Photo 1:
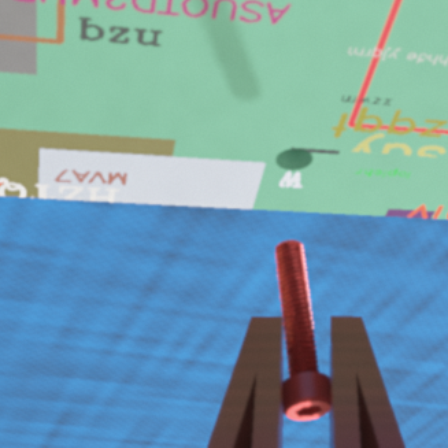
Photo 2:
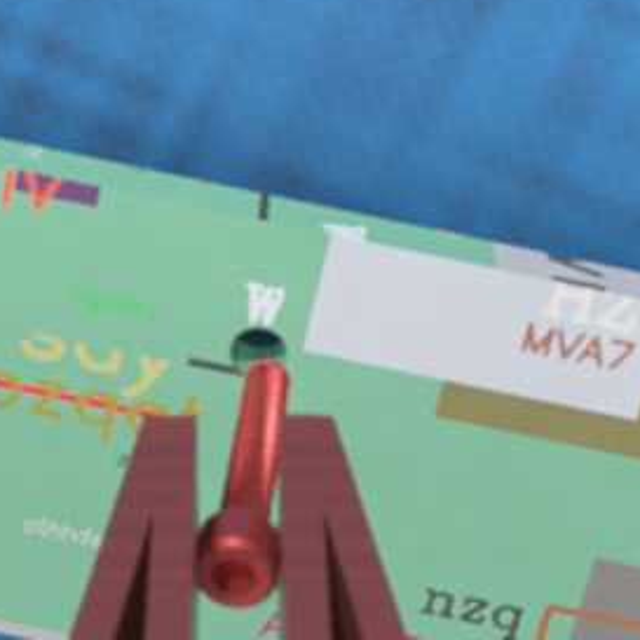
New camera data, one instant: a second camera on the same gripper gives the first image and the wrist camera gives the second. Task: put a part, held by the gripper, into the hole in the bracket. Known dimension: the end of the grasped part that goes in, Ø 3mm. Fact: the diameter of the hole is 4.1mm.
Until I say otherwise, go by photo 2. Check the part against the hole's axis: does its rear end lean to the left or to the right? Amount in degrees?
Left, 4°
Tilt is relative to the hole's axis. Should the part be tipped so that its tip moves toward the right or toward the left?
Its tip should move toward the left.
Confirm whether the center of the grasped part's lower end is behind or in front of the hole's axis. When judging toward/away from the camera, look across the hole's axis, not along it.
In front
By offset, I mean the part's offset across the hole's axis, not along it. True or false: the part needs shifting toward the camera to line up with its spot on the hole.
False
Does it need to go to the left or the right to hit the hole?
left
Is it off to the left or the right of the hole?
right
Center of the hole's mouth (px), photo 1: [294, 159]
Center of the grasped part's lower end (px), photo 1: [288, 246]
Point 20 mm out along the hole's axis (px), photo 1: [304, 343]
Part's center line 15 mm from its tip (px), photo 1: [306, 393]
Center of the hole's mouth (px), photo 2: [258, 352]
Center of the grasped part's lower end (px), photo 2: [268, 378]
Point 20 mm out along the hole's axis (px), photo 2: [240, 571]
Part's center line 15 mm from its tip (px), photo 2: [237, 555]
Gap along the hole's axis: 8.0 mm
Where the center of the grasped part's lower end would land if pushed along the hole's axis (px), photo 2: [273, 303]
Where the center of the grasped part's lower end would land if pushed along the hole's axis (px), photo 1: [285, 180]
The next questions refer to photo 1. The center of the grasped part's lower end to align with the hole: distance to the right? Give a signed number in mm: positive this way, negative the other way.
+1.1
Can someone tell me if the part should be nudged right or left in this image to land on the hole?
It should be nudged right.
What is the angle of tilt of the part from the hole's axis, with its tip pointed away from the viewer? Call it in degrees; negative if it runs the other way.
+1
